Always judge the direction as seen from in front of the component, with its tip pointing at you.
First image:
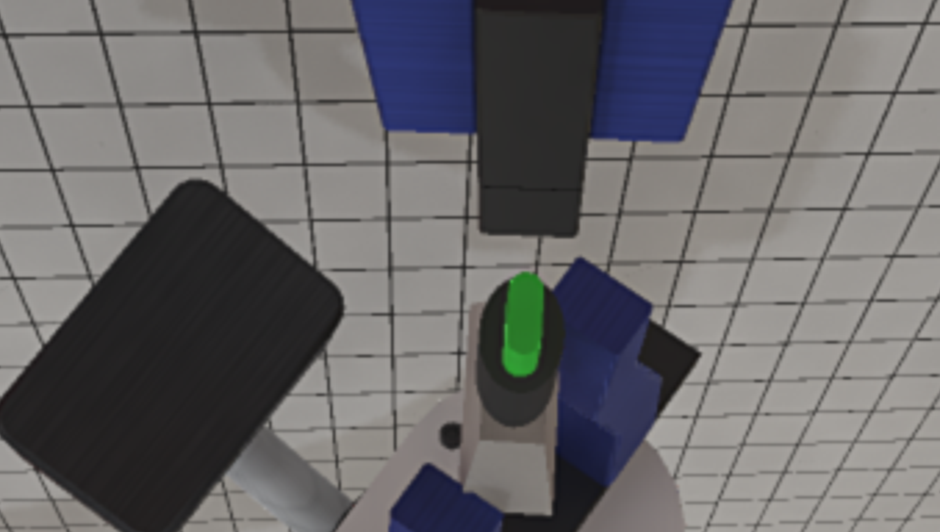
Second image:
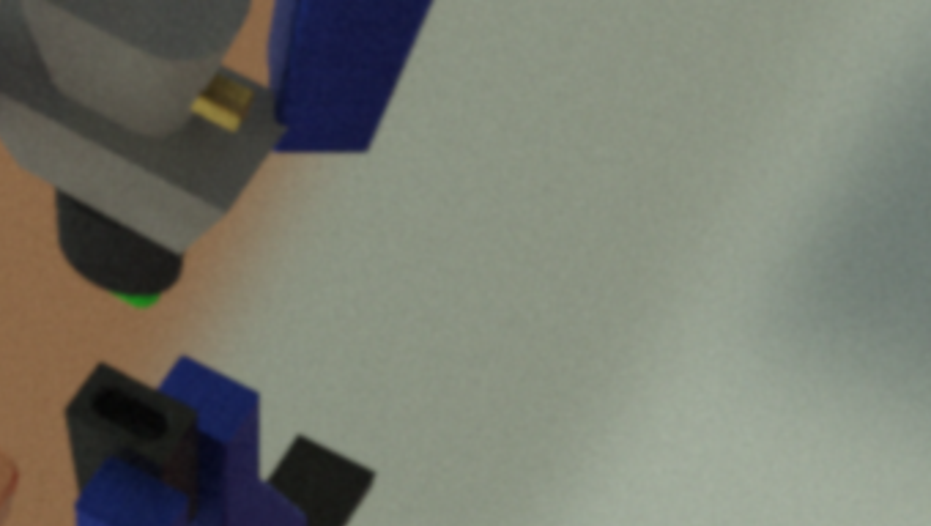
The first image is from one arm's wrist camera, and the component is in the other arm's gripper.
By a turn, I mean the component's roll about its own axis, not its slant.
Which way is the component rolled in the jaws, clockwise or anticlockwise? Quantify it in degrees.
32° anticlockwise
